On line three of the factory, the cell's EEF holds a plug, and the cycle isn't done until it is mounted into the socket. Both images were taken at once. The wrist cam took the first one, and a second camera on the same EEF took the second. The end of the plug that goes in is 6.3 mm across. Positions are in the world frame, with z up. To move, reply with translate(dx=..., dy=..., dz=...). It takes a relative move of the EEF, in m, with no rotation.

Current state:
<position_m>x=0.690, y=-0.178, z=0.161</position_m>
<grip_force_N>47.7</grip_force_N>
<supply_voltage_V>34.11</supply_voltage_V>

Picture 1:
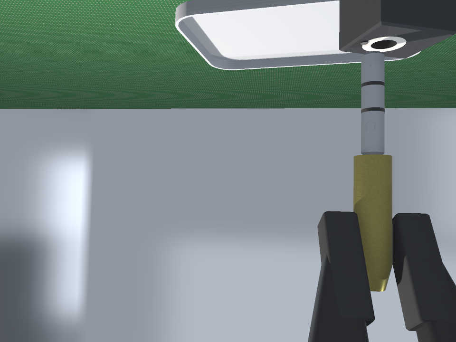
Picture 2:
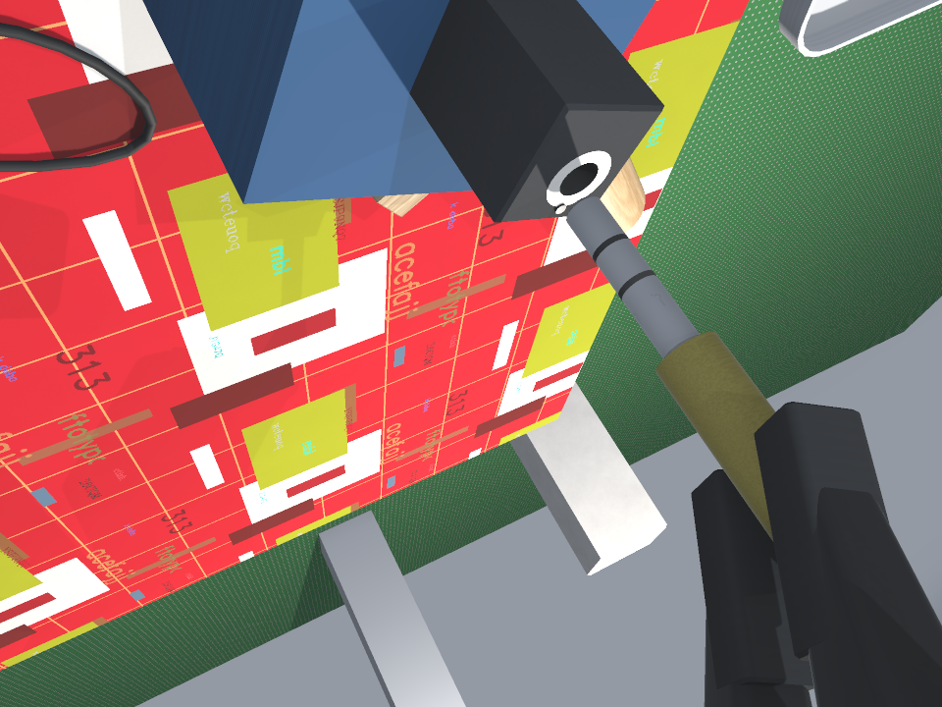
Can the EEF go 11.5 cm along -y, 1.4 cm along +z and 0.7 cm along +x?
translate(dx=0.007, dy=-0.115, dz=0.014)
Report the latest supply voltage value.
34.11 V
